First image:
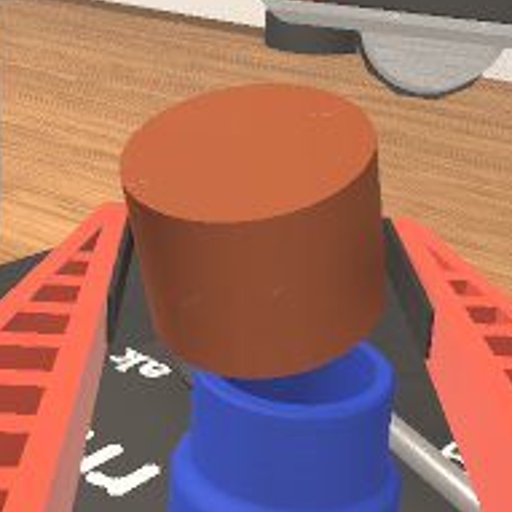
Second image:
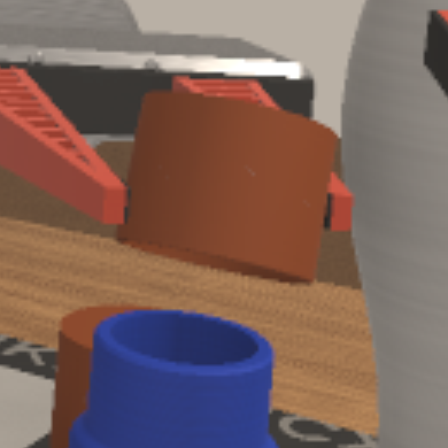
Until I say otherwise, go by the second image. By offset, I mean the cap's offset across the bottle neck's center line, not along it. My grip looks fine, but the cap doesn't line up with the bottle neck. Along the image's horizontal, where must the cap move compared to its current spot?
To the left of it.

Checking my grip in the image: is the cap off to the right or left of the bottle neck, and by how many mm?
Right, 4.4 mm

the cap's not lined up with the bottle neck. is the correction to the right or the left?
to the left

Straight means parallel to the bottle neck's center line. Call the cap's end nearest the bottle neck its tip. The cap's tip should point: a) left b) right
b

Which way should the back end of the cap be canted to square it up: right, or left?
It should be canted left.

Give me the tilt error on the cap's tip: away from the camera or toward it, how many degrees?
Toward the camera, 19°

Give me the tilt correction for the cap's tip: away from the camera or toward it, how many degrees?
Away from the camera, 19°

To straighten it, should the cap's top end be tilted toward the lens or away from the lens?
Toward the lens, 19 degrees.

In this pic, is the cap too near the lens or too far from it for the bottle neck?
Too far

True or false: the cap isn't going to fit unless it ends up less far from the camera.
True
